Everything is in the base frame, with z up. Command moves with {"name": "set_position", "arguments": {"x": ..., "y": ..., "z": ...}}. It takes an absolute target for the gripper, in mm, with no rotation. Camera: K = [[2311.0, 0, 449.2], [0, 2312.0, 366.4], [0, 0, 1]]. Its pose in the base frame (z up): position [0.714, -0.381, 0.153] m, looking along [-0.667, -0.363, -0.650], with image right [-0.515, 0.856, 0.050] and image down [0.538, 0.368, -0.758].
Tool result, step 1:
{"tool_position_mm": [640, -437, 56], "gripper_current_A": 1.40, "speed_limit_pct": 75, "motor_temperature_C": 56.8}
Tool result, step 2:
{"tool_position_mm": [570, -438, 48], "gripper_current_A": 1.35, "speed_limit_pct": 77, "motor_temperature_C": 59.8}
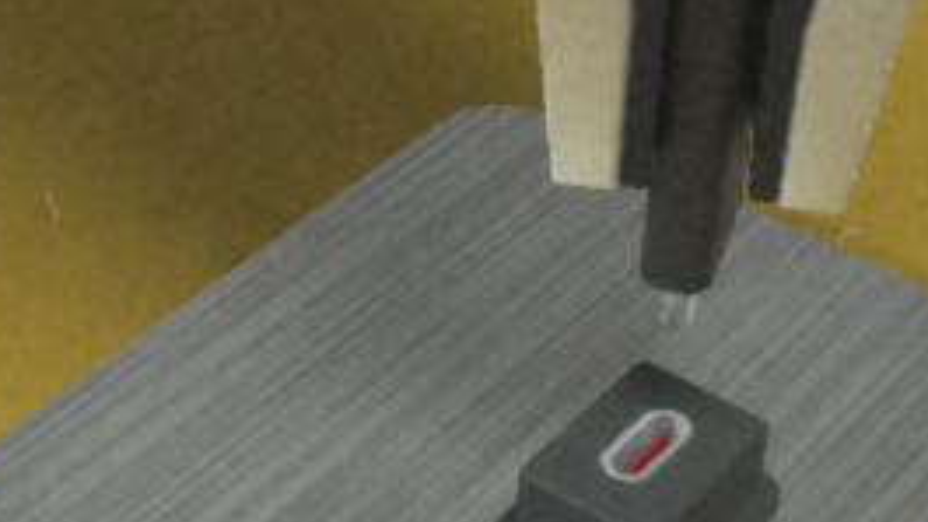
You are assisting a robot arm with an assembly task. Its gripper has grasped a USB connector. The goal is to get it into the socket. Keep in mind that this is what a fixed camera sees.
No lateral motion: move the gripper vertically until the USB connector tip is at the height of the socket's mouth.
{"name": "set_position", "arguments": {"x": 570, "y": -438, "z": 38}}
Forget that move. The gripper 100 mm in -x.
{"name": "set_position", "arguments": {"x": 470, "y": -438, "z": 48}}
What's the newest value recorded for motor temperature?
59.8 C
